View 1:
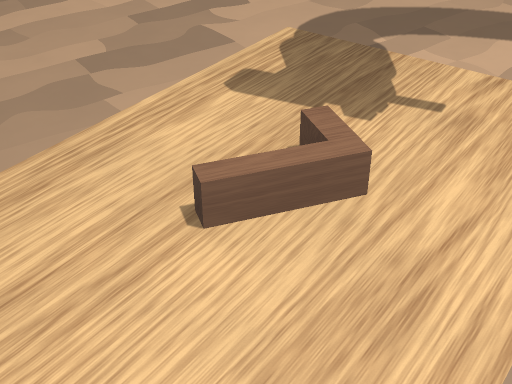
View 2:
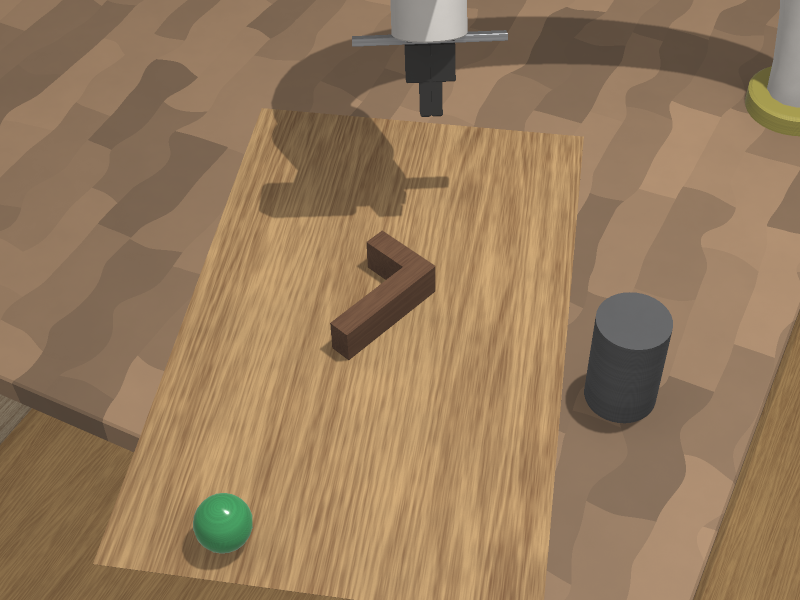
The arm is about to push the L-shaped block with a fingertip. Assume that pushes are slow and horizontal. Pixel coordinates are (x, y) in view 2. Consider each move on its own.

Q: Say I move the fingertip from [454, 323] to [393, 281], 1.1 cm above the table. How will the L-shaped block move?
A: It slides, and turns counterclockwise by about 40° (seen from above).

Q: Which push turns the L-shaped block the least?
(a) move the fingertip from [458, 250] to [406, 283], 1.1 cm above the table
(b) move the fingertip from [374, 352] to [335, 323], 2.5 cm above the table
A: (a)

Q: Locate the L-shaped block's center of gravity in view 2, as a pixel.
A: [387, 293]

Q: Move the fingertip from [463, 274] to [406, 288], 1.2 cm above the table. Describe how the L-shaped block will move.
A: It slides along with almost no turn.

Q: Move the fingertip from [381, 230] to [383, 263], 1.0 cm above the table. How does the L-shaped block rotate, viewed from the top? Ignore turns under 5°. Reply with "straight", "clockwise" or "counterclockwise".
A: straight

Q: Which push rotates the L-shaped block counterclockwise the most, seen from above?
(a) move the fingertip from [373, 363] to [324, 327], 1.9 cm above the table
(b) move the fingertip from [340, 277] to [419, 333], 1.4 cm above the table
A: (b)
